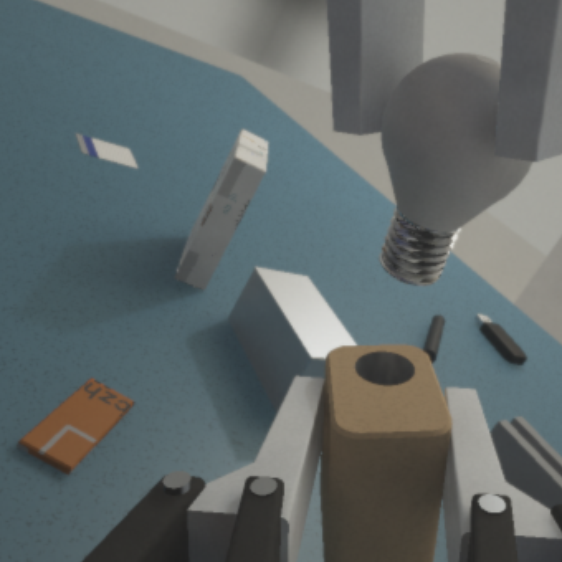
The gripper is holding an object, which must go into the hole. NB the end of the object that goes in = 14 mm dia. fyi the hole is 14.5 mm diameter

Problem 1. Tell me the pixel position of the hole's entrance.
(385,367)
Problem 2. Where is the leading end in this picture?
(409,266)
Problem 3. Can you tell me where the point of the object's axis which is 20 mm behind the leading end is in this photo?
(439,185)
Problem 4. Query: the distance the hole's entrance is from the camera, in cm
15.0 cm
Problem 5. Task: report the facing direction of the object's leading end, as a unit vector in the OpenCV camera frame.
[-0.27, 0.82, 0.51]
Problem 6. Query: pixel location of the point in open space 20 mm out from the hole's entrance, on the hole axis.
(391,292)
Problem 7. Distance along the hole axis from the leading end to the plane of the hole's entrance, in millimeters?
30 mm
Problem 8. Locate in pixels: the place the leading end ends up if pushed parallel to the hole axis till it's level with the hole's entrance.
(397,384)
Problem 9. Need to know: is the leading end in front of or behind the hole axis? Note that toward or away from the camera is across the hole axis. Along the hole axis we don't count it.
In front
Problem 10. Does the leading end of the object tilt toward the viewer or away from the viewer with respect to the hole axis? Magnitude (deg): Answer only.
10° away
